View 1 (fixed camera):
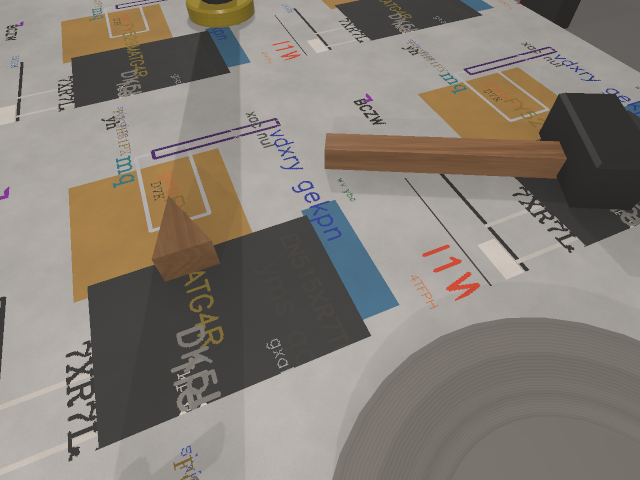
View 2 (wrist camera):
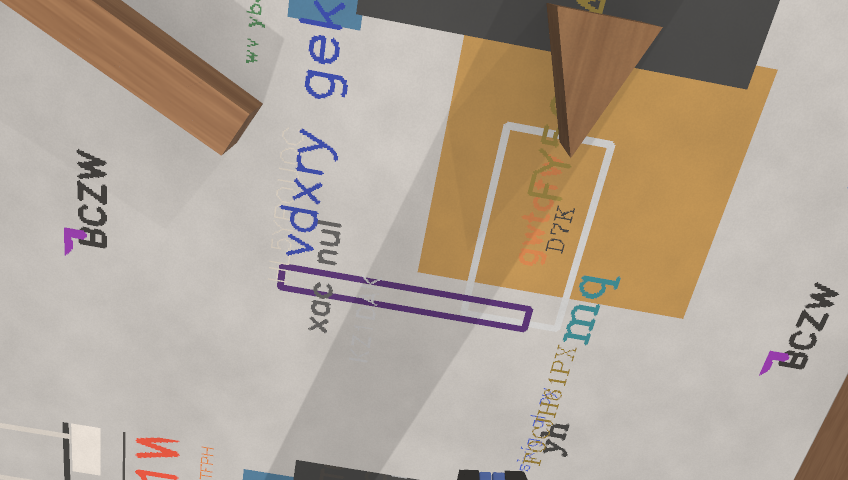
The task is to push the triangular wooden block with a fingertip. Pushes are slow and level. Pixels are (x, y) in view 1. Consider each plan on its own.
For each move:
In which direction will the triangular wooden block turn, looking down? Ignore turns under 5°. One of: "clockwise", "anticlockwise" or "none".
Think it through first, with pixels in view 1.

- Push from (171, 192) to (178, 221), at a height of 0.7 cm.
Center of mass: (182, 242)
The line of the push goes through the center of mass.
That leaves almost no lever to turn it.
Answer: none

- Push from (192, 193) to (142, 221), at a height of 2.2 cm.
Center of mass: (182, 242)
Looking along the push, its line passes 3.0 cm right of the center of mass.
Pushing on the right turns it counterclockwise.
Answer: anticlockwise

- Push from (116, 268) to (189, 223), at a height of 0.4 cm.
Center of mass: (182, 242)
Looking along the push, its line passes 2.1 cm left of the center of mass.
Pushing on the left turns it clockwise.
Answer: clockwise

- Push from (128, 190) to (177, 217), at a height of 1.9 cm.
Center of mass: (182, 242)
Looking along the push, its line passes 1.3 cm left of the center of mass.
Pushing on the left turns it clockwise.
Answer: clockwise

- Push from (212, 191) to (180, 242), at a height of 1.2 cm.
Center of mass: (182, 242)
Looking along the push, its line passes 0.3 cm right of the center of mass.
The fingertip meets that side 32° from head-on, so it slides along it, and the force ends up right of the center of mass.
That turns it counterclockwise.
Answer: anticlockwise

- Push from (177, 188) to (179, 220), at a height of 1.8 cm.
Center of mass: (182, 242)
The line of the push goes through the center of mass.
The fingertip meets that side 62° from head-on, so it slides along it, and the force ends up right of the center of mass.
That turns it counterclockwise.
Answer: anticlockwise
